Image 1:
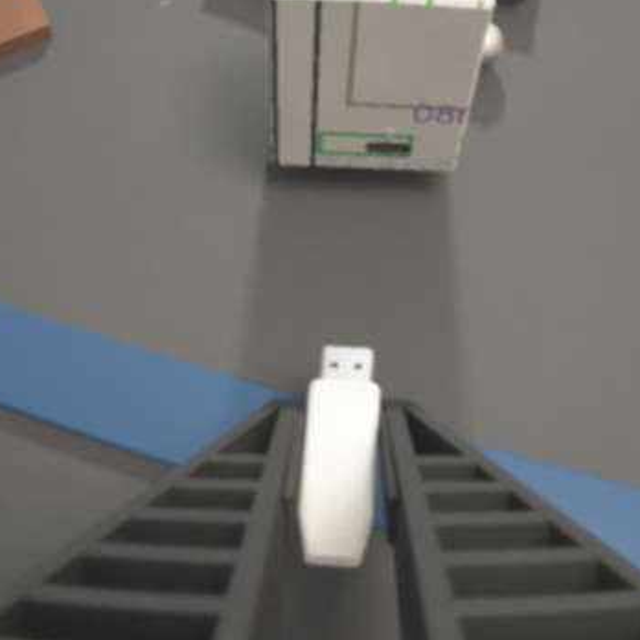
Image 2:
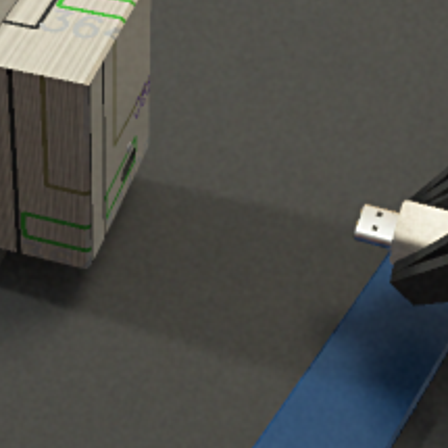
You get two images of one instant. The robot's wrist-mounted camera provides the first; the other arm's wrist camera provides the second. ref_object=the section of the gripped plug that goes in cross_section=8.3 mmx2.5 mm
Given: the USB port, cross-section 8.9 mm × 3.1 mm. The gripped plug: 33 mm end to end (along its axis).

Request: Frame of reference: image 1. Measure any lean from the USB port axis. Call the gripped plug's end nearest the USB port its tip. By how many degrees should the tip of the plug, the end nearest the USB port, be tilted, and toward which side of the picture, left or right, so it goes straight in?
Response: 3° to the left
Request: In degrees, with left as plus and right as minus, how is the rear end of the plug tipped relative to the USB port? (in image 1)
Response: +3°
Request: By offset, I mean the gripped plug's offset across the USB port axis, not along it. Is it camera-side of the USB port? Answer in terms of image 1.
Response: Yes.
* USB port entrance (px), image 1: [387, 148]
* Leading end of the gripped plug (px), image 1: [347, 350]
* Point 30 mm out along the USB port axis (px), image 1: [391, 280]
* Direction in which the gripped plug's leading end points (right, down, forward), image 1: [0.07, -0.86, 0.51]
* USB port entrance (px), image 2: [128, 164]
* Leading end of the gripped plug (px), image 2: [358, 221]
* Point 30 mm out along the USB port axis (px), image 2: [277, 197]
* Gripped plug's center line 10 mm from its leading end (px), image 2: [413, 235]
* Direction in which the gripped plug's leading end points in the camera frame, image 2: [-0.93, -0.19, 0.30]
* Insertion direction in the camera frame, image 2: [-0.95, -0.17, 0.25]
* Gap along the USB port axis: 46.6 mm
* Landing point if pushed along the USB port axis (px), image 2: [115, 167]
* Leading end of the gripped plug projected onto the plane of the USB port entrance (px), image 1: [348, 125]
